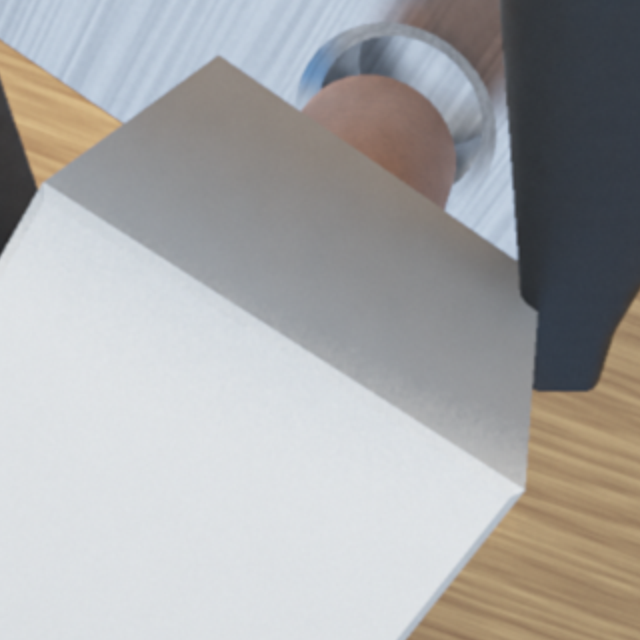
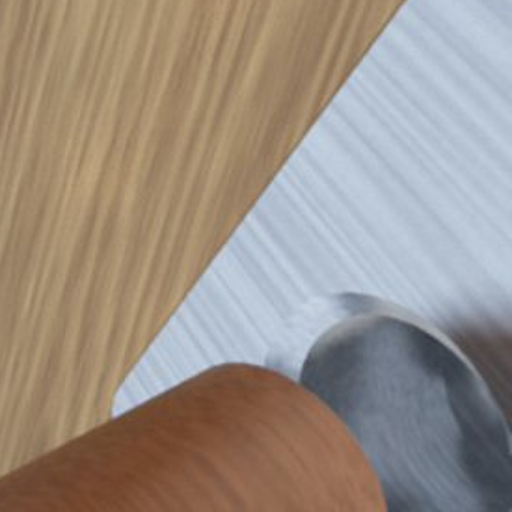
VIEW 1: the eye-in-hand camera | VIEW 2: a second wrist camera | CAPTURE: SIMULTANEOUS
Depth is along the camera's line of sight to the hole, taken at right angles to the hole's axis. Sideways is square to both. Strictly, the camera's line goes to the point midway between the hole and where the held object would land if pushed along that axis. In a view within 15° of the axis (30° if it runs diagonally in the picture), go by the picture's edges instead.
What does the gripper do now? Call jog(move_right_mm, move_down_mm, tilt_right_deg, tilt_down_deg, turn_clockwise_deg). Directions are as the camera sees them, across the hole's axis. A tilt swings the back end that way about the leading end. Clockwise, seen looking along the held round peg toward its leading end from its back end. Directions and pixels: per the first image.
jog(0.0, -0.1, -8, 8, 0)
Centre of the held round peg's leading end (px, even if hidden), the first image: (375, 154)
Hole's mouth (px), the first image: (395, 126)
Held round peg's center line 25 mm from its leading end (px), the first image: (338, 222)
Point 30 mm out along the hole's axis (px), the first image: (312, 242)
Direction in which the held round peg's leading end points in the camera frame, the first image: [0.00, -0.43, 0.90]
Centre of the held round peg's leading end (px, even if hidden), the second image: (292, 465)
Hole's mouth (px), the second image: (377, 443)
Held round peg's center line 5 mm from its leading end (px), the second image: (247, 493)
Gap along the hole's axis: 8.2 mm
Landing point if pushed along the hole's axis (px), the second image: (376, 443)
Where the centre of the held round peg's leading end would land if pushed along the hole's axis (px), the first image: (395, 126)
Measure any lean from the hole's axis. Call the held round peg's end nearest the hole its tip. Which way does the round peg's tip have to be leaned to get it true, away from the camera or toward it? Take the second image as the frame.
Toward
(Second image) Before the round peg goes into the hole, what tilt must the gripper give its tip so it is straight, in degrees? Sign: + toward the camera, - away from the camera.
+1.8°
